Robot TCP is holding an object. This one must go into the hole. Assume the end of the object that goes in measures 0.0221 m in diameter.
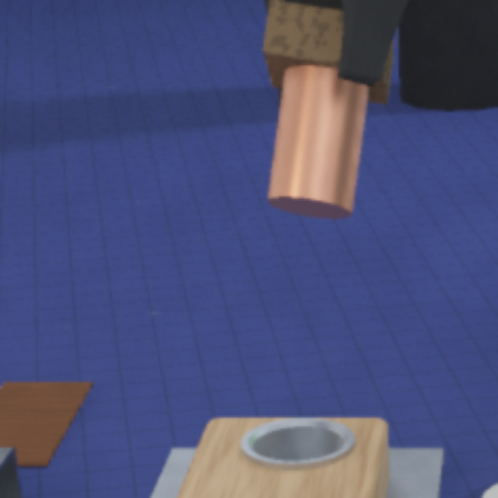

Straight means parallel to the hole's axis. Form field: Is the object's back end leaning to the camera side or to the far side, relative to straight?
The back end leans 29° to the far side.
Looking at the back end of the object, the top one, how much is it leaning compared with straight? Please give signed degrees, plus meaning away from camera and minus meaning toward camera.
+29°
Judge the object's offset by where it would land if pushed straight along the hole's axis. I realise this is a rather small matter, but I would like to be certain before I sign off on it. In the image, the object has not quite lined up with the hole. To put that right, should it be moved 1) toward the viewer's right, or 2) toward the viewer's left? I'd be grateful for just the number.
2
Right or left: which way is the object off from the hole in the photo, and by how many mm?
Right, 7.1 mm
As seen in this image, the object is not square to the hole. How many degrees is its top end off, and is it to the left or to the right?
11 degrees, to the right
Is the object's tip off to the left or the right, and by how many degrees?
The left, 11°
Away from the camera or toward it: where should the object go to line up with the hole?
Away from it
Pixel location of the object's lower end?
[309, 207]
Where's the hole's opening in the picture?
[298, 440]
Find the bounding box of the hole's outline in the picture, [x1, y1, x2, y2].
[252, 422, 343, 458]
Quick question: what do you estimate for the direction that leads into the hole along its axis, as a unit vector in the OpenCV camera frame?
[0.00, 0.89, 0.46]
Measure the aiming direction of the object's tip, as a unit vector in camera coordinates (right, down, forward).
[-0.13, 0.99, -0.04]
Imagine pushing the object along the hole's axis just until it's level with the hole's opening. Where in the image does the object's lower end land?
[324, 444]
